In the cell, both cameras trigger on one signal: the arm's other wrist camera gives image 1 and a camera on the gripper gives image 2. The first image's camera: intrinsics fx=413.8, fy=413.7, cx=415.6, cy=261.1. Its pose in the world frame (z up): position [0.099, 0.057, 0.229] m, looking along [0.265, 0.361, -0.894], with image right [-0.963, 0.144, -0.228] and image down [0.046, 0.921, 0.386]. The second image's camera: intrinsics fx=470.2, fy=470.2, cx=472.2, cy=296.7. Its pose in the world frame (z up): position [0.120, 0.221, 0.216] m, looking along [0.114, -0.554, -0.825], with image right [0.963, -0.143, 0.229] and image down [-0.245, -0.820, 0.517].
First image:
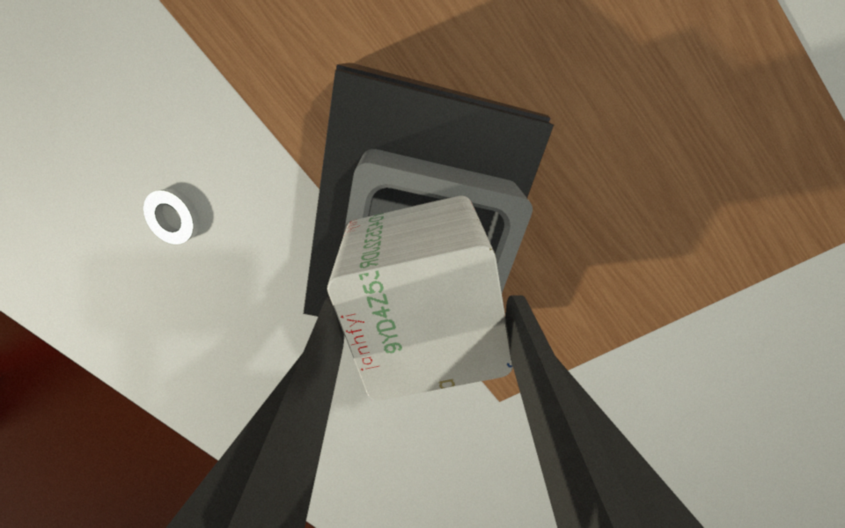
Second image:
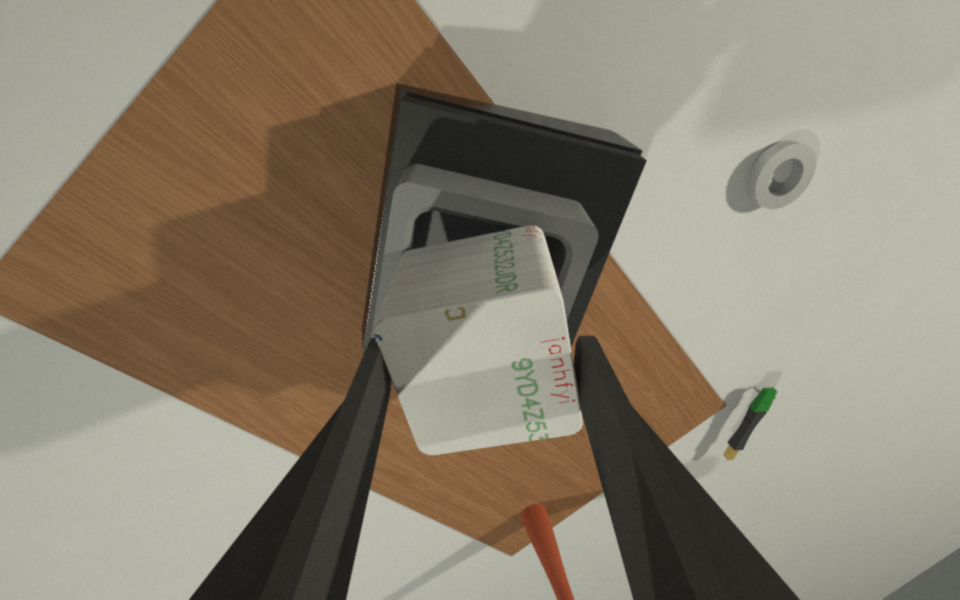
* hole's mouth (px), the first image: [426, 262]
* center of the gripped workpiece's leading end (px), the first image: [420, 263]
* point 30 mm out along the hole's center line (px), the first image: [428, 299]
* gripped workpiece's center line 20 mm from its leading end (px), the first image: [422, 287]
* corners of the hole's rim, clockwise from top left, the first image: [373, 185], [510, 215], [470, 327], [350, 304]
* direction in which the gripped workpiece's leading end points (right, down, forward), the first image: [-0.03, -0.45, 0.89]
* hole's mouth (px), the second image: [476, 295]
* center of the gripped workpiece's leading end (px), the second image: [484, 300]
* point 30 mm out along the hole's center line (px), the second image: [477, 339]
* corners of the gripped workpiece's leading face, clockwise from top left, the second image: [398, 252], [541, 222], [562, 344], [435, 366]
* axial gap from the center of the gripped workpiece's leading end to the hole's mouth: 3 mm
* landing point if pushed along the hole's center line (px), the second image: [484, 297]
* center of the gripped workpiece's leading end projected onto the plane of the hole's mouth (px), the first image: [420, 260]

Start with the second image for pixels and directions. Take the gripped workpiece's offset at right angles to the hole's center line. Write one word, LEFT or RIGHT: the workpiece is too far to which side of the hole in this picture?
RIGHT

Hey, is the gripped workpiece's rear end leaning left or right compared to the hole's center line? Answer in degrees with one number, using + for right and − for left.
-1

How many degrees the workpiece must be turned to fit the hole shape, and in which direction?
26° clockwise

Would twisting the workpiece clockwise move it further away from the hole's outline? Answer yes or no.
No

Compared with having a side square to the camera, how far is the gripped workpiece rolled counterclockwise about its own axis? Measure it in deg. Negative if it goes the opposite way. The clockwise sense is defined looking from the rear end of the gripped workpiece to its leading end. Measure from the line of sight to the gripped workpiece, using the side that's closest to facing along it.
13

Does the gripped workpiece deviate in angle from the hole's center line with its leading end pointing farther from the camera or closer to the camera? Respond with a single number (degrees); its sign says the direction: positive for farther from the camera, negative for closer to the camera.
0

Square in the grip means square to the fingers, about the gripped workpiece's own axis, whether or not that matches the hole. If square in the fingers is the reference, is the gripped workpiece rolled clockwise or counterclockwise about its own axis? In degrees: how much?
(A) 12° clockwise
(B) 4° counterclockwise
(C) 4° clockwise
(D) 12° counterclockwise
D
